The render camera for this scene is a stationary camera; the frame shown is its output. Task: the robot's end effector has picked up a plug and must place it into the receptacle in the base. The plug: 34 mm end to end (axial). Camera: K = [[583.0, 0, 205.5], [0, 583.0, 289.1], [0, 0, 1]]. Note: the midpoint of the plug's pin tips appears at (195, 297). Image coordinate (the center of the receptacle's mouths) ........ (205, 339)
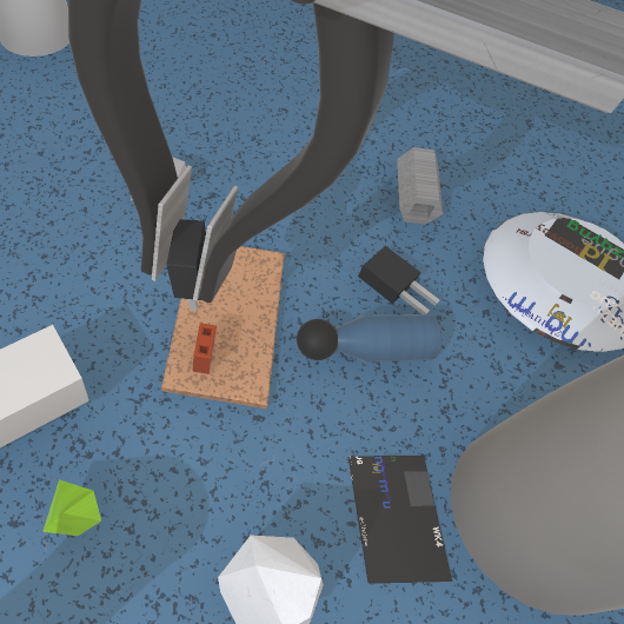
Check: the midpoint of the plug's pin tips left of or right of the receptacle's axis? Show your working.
Leading end at (195, 297), receptacle at (205, 339)
Gap along the axis ≈ 29.1 mm
Pushed straight in, it lands at (193, 336)
Its miss has a component of 12.3 px left
Scale that way ≈ 2.54 px/mm
Offset = 12.3 / 2.54 = 4.8 mm
Answer: left
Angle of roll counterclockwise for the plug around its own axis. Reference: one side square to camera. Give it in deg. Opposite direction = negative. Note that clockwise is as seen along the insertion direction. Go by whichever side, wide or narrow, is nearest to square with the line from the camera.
-17
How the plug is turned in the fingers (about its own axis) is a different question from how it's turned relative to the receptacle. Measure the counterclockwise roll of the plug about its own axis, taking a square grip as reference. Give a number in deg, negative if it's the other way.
18
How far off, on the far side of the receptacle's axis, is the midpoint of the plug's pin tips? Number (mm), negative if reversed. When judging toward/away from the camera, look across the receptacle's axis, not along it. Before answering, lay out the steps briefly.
Leading end at (195, 297), receptacle at (205, 339)
Gap along the axis ≈ 29.1 mm
Pushed straight in, it lands at (193, 336)
Its miss has a component of 2.5 px farther from the camera
Scale that way ≈ 2.25 px/mm
Offset = 2.5 / 2.25 = 1.1 mm
Answer: 1.1
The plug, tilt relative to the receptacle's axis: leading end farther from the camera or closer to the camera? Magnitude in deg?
3 degrees farther
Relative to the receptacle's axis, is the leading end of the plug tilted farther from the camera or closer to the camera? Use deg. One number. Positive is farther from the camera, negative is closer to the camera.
3
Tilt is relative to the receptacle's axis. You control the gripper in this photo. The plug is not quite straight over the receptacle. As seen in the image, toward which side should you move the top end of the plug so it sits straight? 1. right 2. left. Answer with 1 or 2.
1
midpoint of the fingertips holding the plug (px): (186, 271)
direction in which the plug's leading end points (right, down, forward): [0.07, 0.50, 0.87]
